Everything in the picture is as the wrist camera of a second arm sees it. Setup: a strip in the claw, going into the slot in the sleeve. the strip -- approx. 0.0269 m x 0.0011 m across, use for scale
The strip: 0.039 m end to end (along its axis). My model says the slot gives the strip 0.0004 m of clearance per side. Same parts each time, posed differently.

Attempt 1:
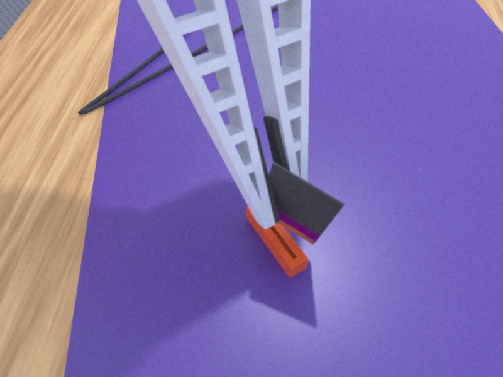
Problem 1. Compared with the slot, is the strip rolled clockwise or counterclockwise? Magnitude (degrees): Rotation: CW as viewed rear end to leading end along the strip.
28° counterclockwise
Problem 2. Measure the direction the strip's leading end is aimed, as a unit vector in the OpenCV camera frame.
[-0.11, 0.44, 0.89]

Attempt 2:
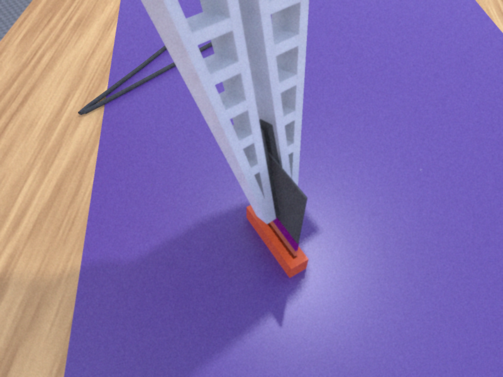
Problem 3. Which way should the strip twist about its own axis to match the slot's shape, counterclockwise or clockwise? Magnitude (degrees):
0°
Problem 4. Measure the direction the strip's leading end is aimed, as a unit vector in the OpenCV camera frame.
[0.00, 0.60, 0.80]

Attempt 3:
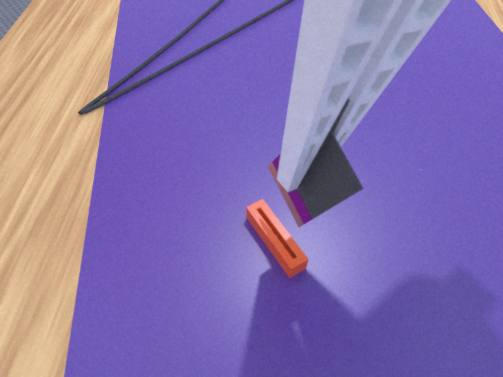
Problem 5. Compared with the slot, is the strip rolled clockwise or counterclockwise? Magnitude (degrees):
1° clockwise
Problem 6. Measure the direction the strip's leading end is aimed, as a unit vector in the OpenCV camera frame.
[-0.39, 0.37, 0.84]

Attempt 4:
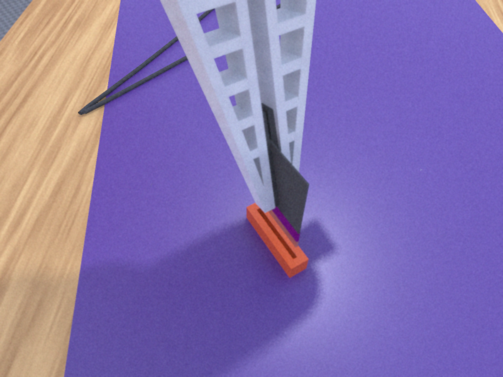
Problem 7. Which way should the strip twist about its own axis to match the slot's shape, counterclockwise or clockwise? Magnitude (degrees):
0°
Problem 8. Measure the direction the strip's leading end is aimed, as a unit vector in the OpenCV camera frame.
[0.00, 0.60, 0.80]

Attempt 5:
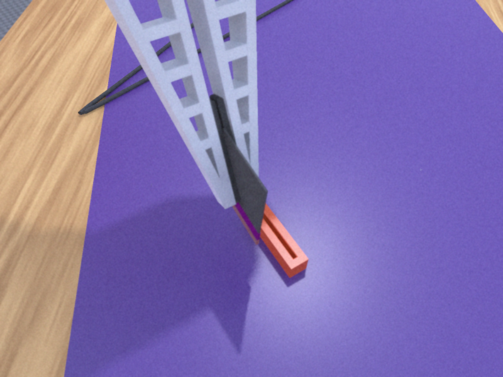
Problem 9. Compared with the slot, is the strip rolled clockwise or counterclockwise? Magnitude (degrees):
1° clockwise
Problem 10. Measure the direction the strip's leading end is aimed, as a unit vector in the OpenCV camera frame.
[-0.06, 0.51, 0.86]

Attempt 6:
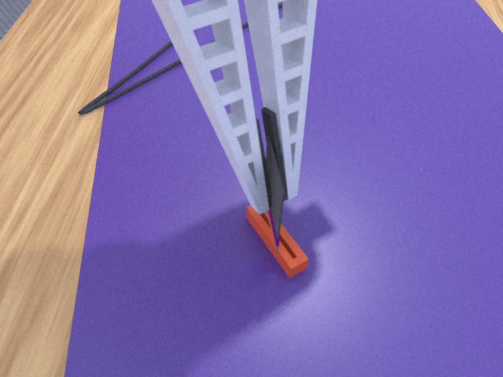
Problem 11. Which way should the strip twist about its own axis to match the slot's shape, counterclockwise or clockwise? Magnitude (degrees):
22° counterclockwise
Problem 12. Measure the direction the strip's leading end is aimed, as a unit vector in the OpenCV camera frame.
[0.00, 0.60, 0.80]

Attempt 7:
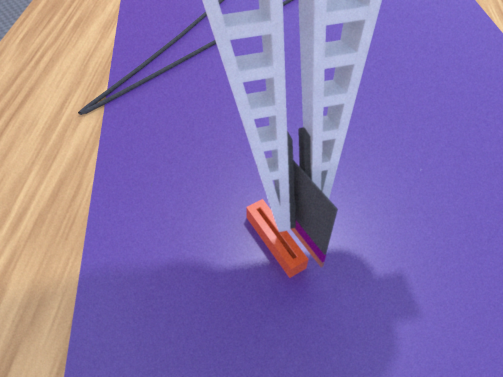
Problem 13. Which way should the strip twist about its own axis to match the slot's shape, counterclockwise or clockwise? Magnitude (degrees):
0°
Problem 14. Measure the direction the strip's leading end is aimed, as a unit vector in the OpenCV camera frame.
[0.02, 0.61, 0.79]
